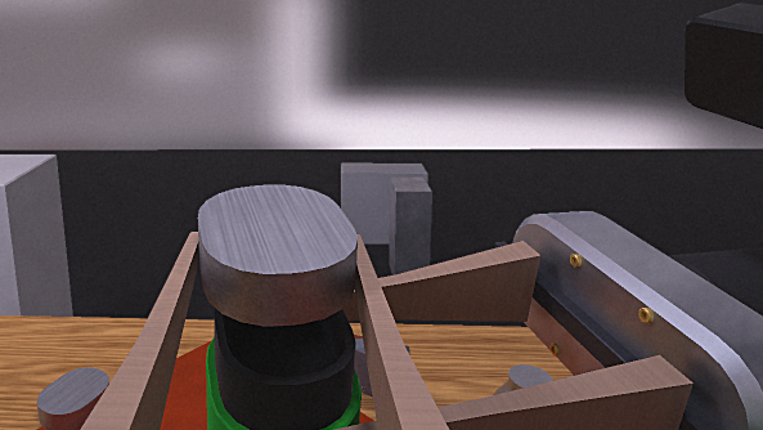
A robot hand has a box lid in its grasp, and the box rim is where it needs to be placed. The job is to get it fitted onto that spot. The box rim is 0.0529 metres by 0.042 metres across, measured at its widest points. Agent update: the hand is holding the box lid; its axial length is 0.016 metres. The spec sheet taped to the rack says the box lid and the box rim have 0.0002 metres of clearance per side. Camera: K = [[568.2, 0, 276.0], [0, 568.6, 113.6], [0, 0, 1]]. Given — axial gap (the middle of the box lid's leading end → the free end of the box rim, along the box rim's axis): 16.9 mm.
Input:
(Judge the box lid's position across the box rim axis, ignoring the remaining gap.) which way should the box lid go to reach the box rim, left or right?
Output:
right

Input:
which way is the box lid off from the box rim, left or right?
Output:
left

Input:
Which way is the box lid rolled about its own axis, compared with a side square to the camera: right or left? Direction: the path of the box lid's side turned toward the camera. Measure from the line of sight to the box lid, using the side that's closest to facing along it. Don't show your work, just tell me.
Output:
right

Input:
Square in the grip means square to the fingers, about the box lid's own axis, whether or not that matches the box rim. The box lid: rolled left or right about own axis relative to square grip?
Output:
right

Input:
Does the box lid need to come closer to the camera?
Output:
Yes.

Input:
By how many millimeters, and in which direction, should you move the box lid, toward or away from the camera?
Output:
4.0 mm toward the camera
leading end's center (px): (274, 268)
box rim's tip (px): (282, 322)
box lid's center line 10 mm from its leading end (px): (274, 240)
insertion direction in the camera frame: [-0.02, 0.95, 0.30]
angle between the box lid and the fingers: 90 degrees
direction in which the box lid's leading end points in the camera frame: [-0.01, 0.96, 0.29]
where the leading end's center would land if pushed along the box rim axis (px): (273, 313)
